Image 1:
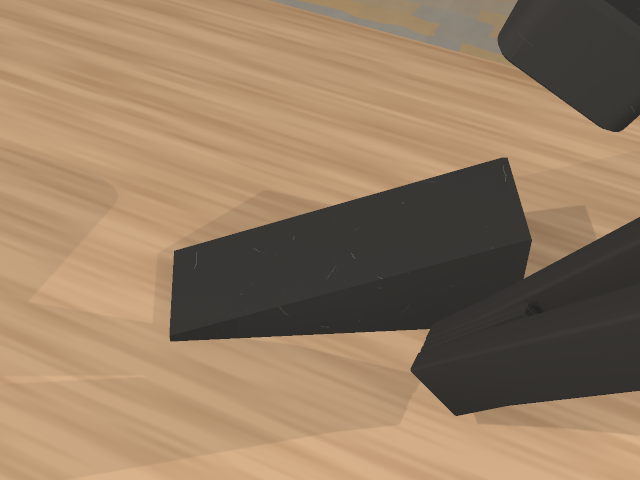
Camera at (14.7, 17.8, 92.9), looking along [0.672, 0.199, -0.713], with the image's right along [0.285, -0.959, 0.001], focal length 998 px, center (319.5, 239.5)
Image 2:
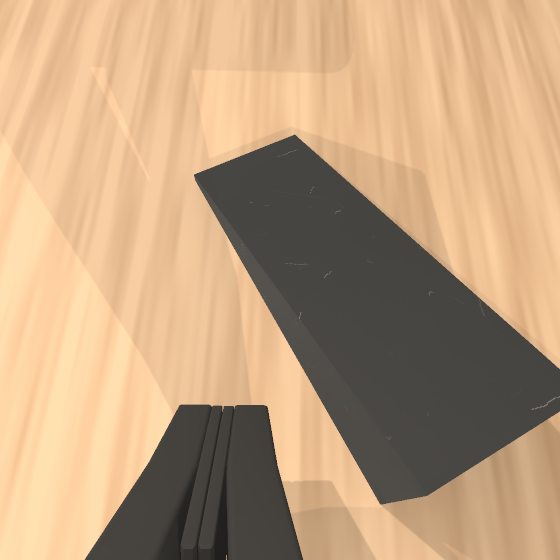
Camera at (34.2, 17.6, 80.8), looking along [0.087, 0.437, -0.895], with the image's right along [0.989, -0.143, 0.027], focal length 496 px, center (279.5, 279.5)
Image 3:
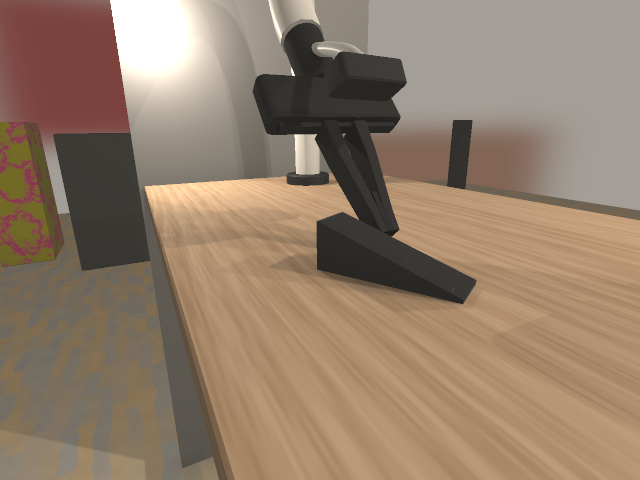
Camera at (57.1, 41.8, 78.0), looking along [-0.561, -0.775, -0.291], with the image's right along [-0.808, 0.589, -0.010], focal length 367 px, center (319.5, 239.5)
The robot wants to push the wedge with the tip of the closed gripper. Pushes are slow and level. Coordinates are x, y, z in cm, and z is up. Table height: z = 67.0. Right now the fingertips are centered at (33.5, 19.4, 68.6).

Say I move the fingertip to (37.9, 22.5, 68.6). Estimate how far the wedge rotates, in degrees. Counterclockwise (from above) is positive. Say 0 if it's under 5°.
0
